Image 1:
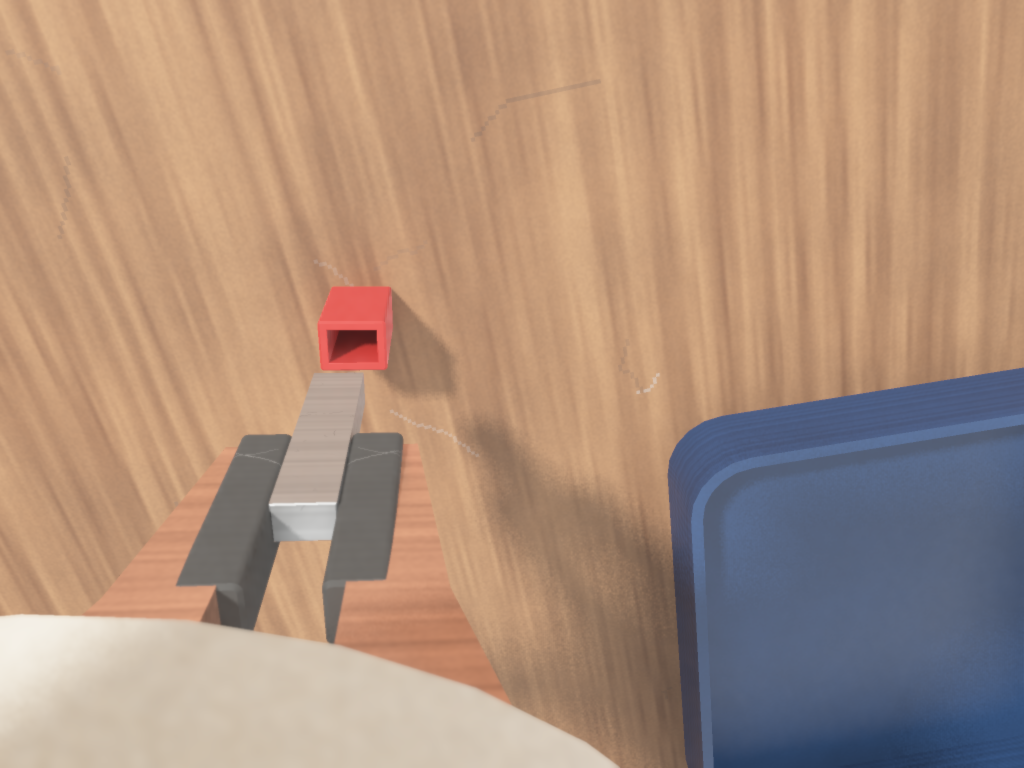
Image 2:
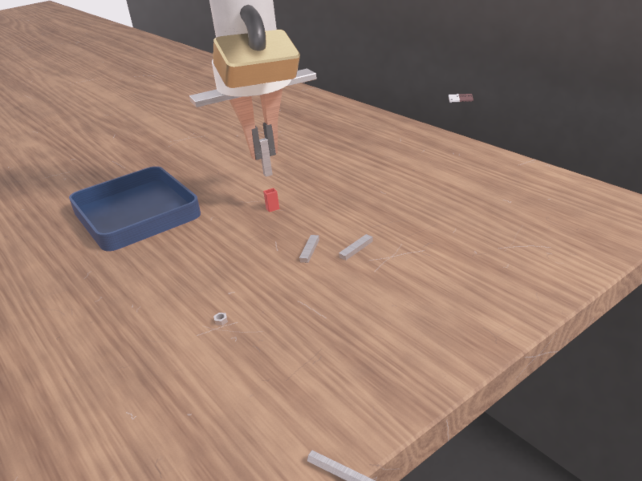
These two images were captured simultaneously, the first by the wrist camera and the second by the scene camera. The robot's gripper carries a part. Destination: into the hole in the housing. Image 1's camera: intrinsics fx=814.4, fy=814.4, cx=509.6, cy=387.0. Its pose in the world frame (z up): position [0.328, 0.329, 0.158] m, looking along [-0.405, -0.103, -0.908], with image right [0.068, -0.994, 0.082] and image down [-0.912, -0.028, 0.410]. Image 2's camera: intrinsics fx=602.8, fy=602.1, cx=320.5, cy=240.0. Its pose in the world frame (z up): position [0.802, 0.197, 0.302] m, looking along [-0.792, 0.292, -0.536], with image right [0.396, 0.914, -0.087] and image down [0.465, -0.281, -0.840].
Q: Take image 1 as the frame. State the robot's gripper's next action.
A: It's lined up and straight, so slide it straight in.
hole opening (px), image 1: (352, 346)
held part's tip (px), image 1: (340, 387)
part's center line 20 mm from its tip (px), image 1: (324, 447)
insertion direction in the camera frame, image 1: [-0.08, -0.41, 0.91]
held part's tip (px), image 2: (268, 175)
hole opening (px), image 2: (270, 190)
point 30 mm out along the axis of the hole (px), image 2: (266, 164)
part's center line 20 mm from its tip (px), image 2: (265, 156)
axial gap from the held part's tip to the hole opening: 0.0177 m
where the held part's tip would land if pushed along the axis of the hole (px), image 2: (270, 190)
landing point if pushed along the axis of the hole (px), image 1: (350, 346)

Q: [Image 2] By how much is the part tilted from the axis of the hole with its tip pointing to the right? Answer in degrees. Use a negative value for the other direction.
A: 0
